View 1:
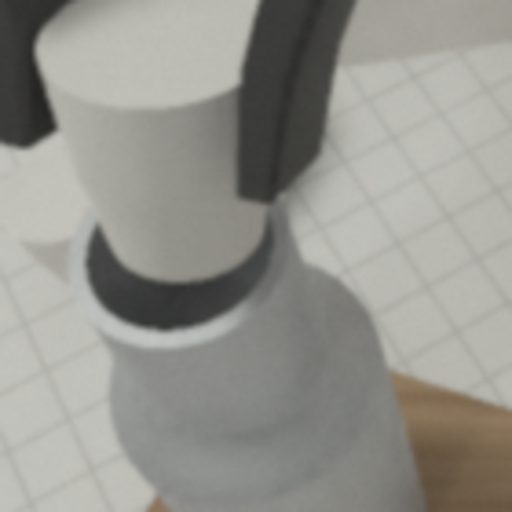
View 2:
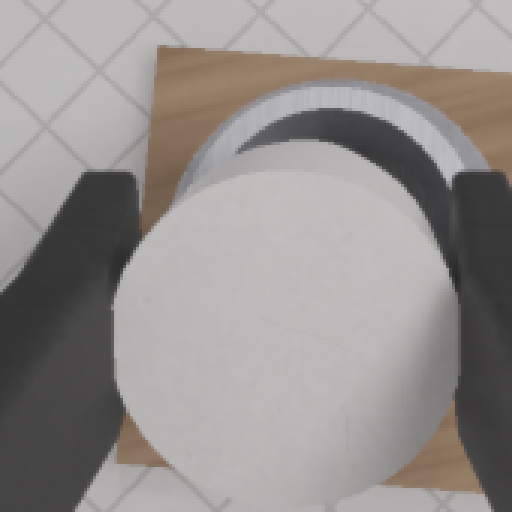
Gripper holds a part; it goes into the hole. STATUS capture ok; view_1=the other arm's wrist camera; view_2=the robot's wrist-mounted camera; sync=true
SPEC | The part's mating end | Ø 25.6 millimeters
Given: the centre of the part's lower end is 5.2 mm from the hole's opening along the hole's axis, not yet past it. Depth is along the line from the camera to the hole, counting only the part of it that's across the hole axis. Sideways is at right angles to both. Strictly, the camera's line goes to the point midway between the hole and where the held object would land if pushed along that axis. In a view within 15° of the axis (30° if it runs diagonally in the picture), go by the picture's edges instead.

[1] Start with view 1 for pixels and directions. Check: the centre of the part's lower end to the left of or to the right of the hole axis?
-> right
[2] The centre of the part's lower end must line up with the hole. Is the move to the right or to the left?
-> left
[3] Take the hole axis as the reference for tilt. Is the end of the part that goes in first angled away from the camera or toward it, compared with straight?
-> toward
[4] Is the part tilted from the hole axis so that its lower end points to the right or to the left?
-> left
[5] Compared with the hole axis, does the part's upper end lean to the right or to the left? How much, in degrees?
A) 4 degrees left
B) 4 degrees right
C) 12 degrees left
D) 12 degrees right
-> D
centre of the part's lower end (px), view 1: (188, 228)
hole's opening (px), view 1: (179, 247)
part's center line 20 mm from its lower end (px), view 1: (169, 113)
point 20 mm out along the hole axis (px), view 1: (138, 169)
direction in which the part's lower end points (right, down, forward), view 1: [-0.08, 0.73, 0.68]
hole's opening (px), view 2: (330, 235)
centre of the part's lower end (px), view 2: (305, 240)
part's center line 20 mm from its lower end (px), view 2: (294, 299)
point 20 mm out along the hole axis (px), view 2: (325, 224)
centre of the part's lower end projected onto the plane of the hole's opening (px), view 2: (307, 242)
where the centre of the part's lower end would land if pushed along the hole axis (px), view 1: (197, 247)
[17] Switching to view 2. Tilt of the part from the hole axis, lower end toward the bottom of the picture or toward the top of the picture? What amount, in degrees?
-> 17 degrees up
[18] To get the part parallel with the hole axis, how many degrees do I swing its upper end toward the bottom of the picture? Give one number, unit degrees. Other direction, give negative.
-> -17
